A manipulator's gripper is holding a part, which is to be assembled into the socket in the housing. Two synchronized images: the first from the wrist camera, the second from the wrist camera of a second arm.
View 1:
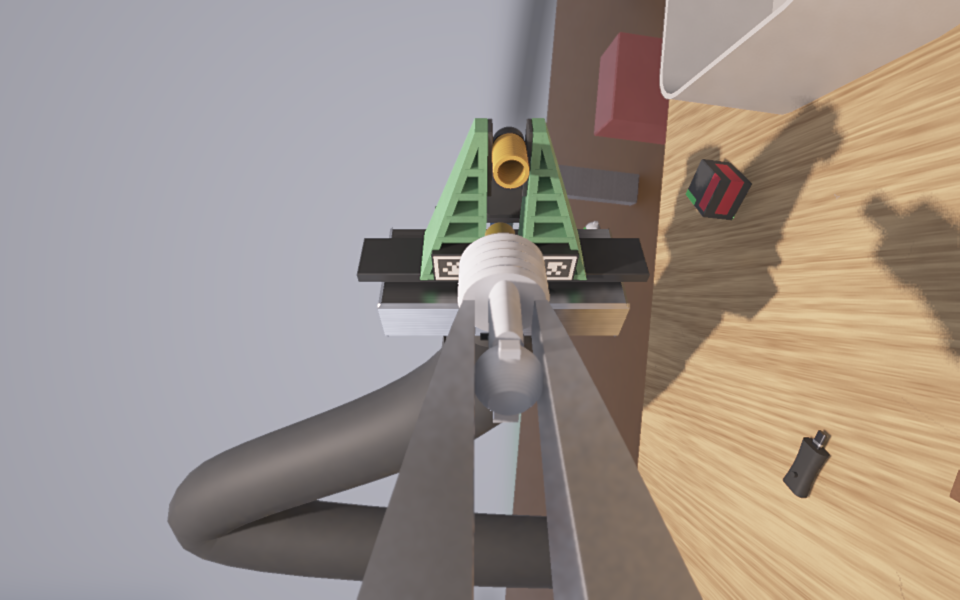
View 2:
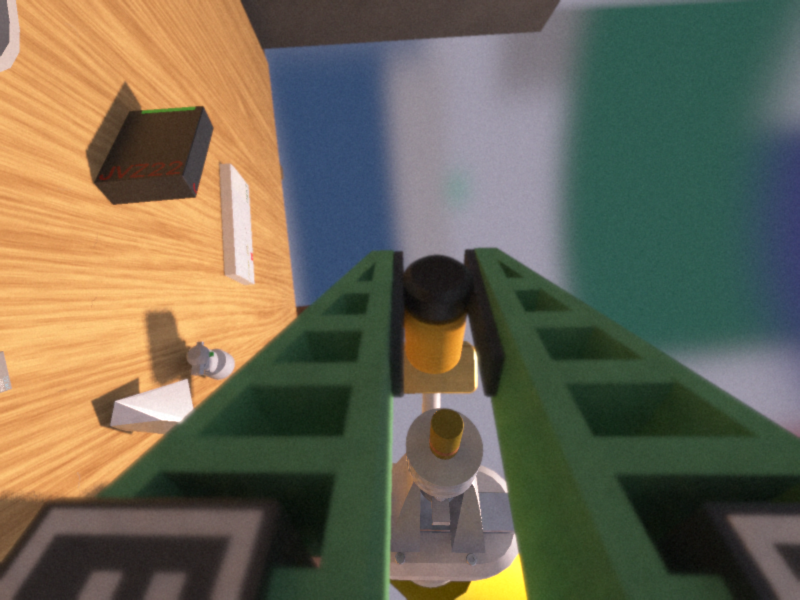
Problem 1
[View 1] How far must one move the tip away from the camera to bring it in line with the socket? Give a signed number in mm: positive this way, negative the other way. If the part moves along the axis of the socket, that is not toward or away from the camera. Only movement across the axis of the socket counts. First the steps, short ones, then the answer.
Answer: Tip at (500, 234), socket at (511, 172)
Gap along the axis ≈ 29.3 mm
Pushed straight in, it lands at (497, 184)
Its miss has a component of 10.4 px away from the camera
Scale that way ≈ 2.56 px/mm
Offset = 10.4 / 2.56 = 4.1 mm
Final answer: -4.1
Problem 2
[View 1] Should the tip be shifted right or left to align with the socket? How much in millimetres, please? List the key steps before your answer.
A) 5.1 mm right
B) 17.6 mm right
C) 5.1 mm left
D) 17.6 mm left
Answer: Tip at (500, 234), socket at (511, 172)
Gap along the axis ≈ 29.3 mm
Pushed straight in, it lands at (497, 184)
Its miss has a component of 14.8 px left
Scale that way ≈ 2.89 px/mm
Offset = 14.8 / 2.89 = 5.1 mm
Final answer: A
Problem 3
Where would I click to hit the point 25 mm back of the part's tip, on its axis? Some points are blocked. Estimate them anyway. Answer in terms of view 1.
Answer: (503, 290)
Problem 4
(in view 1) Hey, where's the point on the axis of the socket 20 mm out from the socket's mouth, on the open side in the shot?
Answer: (514, 204)
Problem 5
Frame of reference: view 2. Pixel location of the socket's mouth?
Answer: (433, 349)
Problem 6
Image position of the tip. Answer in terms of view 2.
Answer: (447, 423)
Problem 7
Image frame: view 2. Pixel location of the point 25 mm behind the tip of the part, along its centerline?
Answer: (442, 454)
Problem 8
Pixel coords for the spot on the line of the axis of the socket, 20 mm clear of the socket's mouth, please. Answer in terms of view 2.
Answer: (430, 392)
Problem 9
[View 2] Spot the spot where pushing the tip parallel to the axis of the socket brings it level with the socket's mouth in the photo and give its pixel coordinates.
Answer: (455, 367)
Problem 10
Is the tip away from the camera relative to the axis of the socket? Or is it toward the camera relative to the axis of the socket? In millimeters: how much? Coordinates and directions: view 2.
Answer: toward, 3.8 mm
